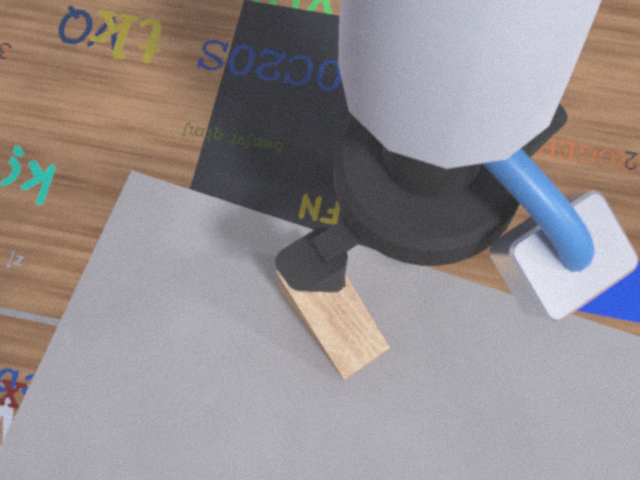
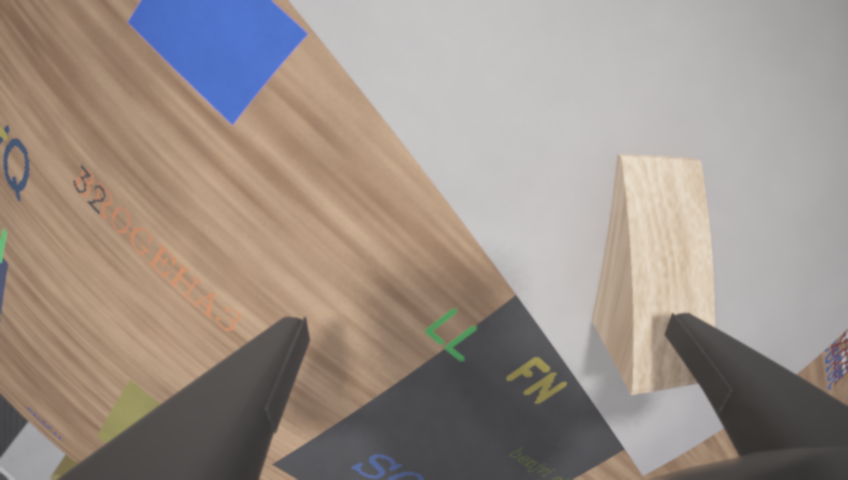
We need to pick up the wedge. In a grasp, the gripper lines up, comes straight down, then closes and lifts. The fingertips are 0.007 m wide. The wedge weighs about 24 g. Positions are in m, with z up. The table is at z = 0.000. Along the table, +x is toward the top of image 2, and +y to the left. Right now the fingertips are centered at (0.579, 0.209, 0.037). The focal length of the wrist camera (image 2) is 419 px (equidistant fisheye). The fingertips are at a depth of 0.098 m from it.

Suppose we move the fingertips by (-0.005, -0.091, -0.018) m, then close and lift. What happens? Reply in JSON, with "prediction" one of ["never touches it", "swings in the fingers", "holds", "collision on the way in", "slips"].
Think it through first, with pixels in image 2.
Open fingertips: (630, 302) and (814, 289)
Their height above the table: 0.019 m
Way in: a finger hits the wedge at (642, 335).
Answer: {"prediction": "collision on the way in"}
